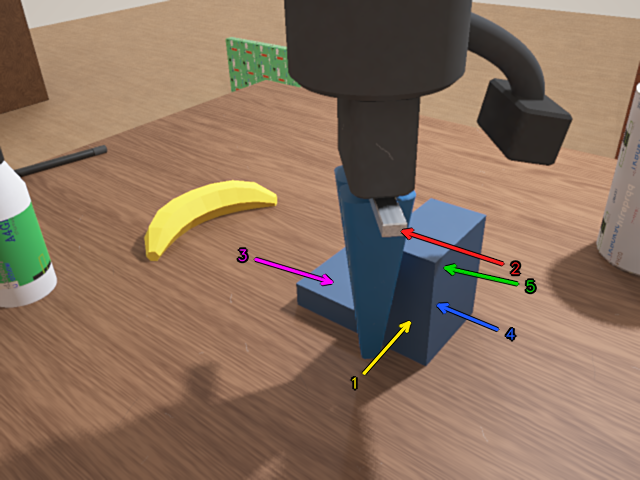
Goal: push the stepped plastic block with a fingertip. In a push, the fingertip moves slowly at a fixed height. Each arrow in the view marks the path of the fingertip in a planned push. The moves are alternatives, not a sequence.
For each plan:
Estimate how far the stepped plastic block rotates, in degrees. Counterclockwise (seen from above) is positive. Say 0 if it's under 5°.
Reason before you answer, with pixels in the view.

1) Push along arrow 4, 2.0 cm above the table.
Center of mass: (407, 282)
Path: (497, 329) to (438, 305)
The line of the push goes through the center of mass.
That leaves almost no lever to turn it.
Answer: 0

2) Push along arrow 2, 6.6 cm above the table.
Center of mass: (407, 282)
Path: (502, 263) to (403, 231)
Looking along the push, its line passes 0.7 cm left of the center of mass.
Pushing on the left turns it clockwise.
Answer: -14
